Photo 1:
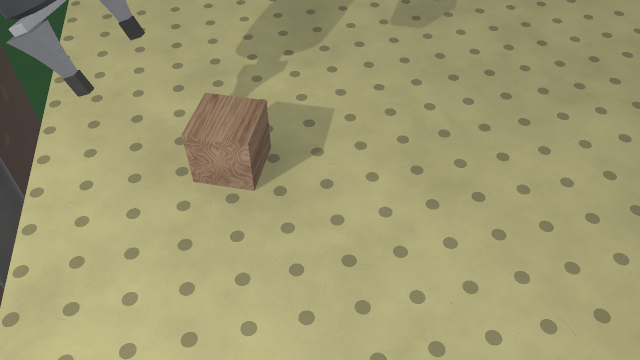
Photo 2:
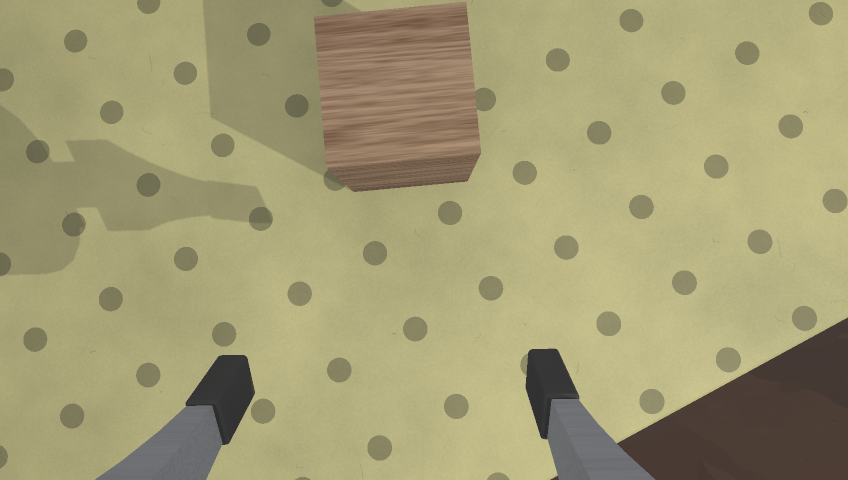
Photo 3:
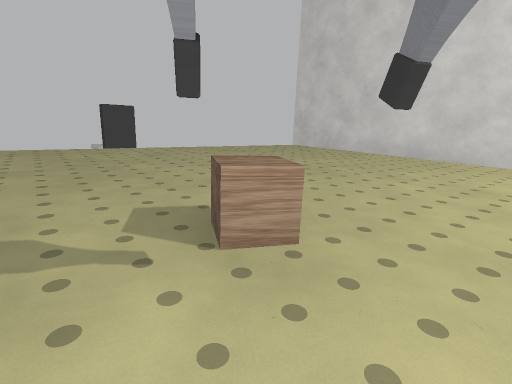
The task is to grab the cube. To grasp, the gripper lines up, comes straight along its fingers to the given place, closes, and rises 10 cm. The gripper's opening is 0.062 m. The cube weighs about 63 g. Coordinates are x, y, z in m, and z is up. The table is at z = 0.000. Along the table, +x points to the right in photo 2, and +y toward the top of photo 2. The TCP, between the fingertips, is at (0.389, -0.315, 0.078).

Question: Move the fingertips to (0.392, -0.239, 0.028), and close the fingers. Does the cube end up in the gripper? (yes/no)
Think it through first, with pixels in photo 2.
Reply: Open fingertips: (323, 116) and (500, 112)
Their height above the table: 0.028 m
Way in: clear.
The fingers overlap it by 0.023 m from their tips.
Width at the pads: 0.047 m
Once gripped, the pads press on it head-on.
Weight: about 63 g
Center of mass: (401, 110)
The pads can hold that.
Answer: yes
